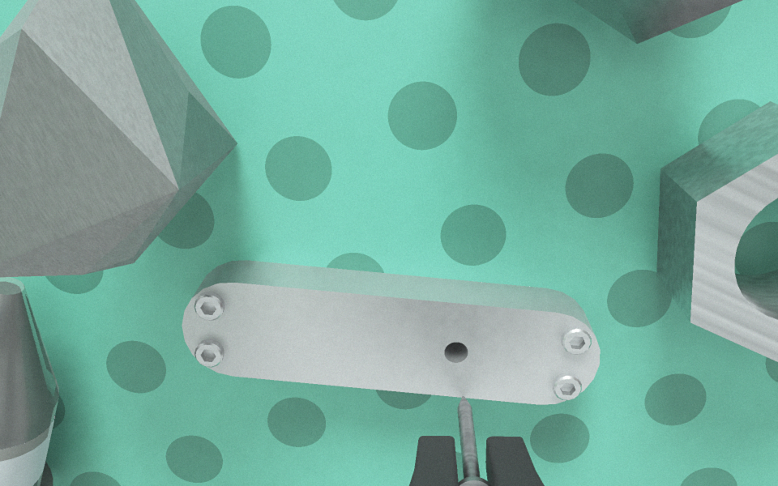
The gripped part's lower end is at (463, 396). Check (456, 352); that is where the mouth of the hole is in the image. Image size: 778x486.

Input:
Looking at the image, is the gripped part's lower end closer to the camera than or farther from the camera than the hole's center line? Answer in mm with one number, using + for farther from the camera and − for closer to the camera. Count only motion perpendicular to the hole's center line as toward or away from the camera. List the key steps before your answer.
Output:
Tip at (463, 396), hole at (456, 352)
Gap along the axis ≈ 0.2 mm
Pushed straight in, it lands at (463, 396)
Its miss has a component of 44.3 px farther from the camera
Scale that way ≈ 4.45 px/mm
Offset = 44.3 / 4.45 = 10.0 mm
So: 10.0
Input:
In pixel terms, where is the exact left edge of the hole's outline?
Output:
(444, 353)
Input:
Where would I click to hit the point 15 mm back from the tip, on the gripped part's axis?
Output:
(468, 442)
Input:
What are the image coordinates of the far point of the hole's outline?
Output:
(457, 362)
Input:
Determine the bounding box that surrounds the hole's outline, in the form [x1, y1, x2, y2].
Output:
[444, 342, 468, 362]
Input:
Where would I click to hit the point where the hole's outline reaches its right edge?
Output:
(467, 351)
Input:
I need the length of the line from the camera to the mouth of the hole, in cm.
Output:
15.0 cm
